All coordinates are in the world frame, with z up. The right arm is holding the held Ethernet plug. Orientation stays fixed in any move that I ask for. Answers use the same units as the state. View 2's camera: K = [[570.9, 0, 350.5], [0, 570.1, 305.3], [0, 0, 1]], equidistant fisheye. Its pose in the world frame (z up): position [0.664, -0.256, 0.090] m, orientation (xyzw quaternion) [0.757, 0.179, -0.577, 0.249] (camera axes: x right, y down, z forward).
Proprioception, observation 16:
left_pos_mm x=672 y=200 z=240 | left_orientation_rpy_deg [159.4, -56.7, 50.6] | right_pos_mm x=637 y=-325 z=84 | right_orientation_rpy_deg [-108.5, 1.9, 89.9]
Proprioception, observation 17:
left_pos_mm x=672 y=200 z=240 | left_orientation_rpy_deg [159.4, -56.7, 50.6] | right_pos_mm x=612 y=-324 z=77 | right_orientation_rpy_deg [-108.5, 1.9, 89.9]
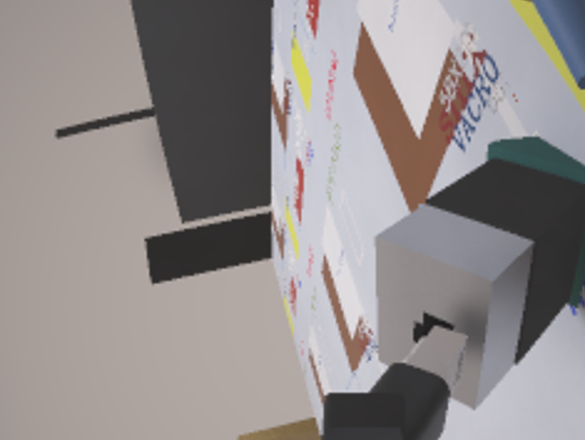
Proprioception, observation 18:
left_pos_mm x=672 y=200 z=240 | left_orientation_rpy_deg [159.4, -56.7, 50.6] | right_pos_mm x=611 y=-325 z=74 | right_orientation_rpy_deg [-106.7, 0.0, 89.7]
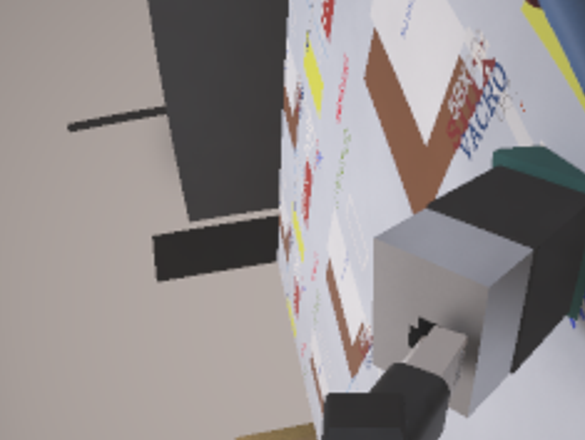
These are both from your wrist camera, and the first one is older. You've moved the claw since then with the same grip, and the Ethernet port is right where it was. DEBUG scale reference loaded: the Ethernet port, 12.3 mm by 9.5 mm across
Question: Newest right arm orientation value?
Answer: [-106.7, 0.0, 89.7]
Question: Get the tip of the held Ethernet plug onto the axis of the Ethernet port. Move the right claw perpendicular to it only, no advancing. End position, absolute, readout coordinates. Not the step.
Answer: x=607 y=-327 z=77
